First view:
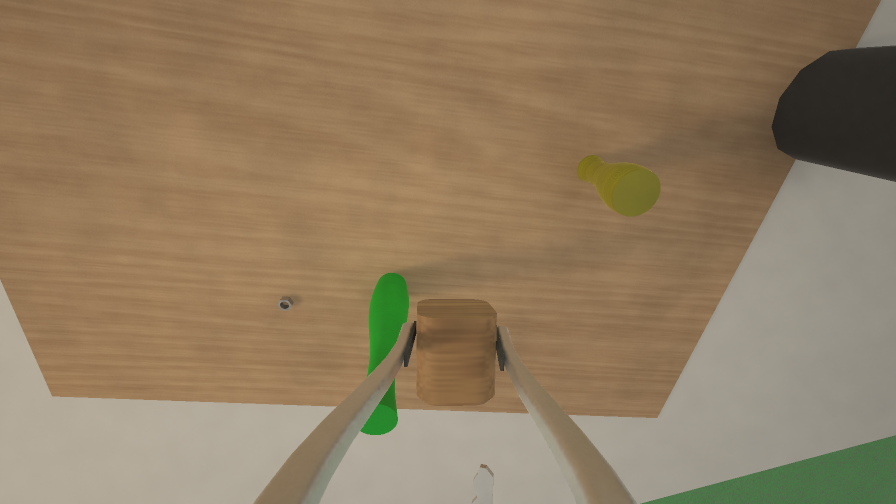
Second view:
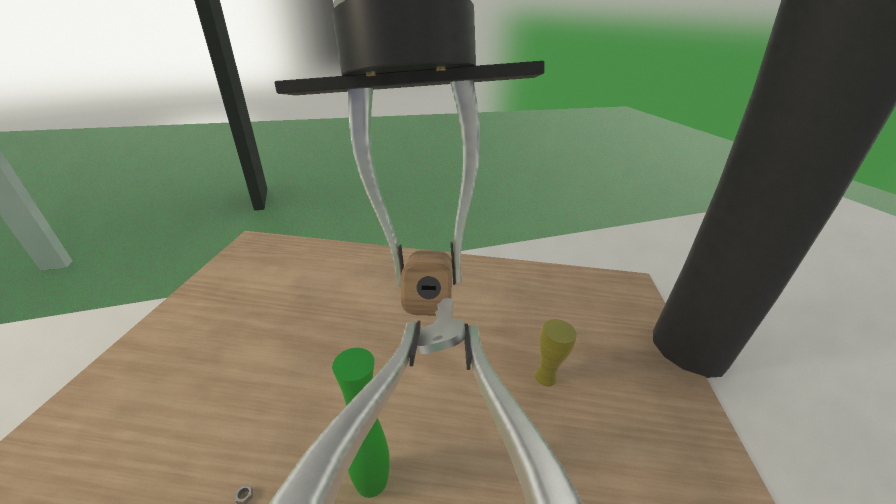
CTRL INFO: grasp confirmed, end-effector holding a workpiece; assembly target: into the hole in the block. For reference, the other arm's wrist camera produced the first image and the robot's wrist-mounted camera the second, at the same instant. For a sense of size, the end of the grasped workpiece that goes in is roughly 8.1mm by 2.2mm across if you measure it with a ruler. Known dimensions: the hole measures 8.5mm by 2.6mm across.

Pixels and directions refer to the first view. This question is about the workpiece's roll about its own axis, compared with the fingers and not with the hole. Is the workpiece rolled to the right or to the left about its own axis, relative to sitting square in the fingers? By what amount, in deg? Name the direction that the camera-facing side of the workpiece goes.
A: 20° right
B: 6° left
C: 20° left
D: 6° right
C
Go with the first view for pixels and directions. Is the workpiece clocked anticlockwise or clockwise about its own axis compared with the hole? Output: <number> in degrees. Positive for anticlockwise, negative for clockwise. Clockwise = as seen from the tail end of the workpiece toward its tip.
19
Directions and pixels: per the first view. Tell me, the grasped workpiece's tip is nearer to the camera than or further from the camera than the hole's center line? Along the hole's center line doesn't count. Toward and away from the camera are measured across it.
nearer
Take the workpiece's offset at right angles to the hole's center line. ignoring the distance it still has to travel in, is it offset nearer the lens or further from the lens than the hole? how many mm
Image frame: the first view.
nearer the lens, 1.9 mm
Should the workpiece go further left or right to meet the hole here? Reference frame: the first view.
left
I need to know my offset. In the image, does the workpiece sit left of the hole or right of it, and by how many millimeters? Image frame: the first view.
Right of it, 10.6 mm
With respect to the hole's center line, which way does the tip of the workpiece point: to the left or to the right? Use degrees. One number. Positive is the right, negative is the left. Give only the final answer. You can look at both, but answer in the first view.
1
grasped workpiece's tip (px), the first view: (483, 466)
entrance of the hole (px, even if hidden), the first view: (457, 390)
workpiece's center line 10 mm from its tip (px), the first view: (482, 490)
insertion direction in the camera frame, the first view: [0.02, -1.00, -0.08]
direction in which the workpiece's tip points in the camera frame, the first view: [0.04, -1.00, -0.05]
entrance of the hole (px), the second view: (428, 287)
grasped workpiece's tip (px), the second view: (445, 300)
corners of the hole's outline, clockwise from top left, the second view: (421, 285), (436, 285), (436, 290), (421, 289)
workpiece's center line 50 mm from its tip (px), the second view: (438, 346)
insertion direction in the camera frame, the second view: [0.02, -0.22, 0.98]
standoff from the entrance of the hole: 29.4 mm
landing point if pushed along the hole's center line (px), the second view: (446, 282)
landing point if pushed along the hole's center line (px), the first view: (485, 393)
